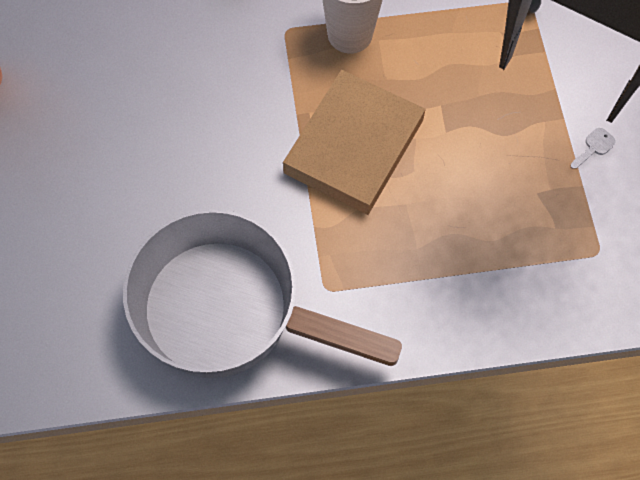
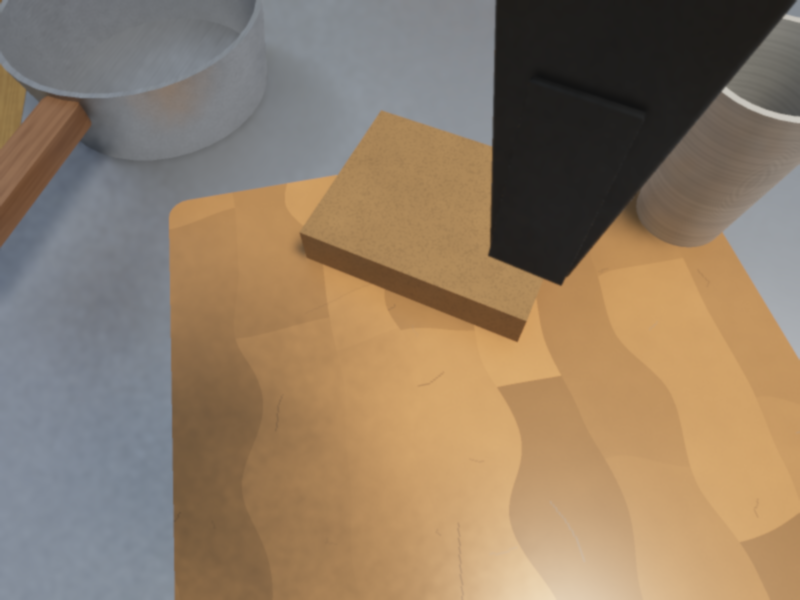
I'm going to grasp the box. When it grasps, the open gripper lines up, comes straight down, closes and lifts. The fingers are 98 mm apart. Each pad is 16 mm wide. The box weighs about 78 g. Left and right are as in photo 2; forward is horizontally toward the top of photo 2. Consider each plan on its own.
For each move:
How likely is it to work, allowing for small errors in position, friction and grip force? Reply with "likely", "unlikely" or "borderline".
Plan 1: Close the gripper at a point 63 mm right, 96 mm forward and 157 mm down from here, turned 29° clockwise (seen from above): unlikely
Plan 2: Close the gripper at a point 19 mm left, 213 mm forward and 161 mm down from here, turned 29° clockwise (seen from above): unlikely
